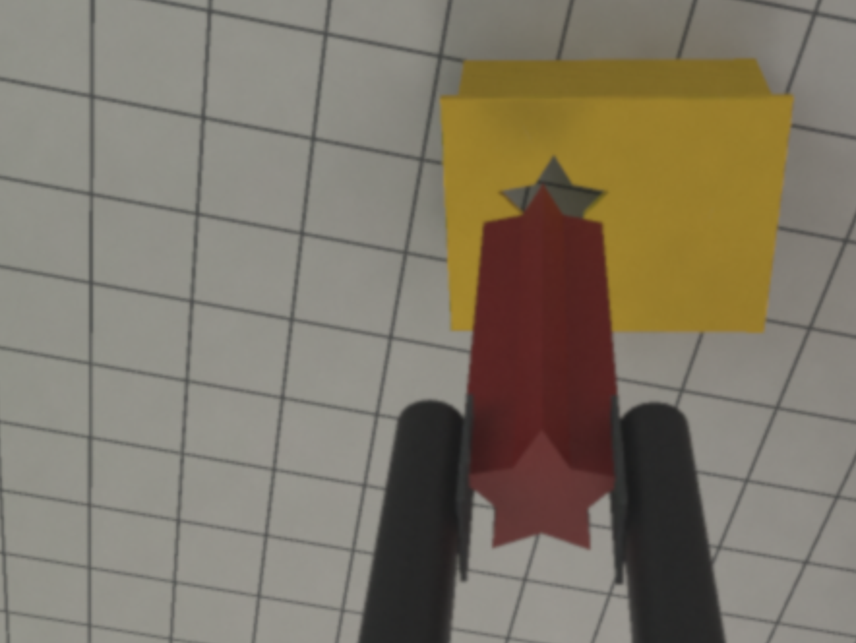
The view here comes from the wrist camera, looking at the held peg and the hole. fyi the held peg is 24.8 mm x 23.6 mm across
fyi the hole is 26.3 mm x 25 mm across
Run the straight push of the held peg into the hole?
No. Shift the held peg 2.4 mm right and 8.2 mm farther from the camera. Then push it straight in.
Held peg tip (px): (542, 239)
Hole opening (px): (553, 207)
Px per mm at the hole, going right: 4.2
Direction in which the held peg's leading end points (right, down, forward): [0.05, -0.52, 0.85]
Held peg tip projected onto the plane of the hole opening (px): (542, 176)
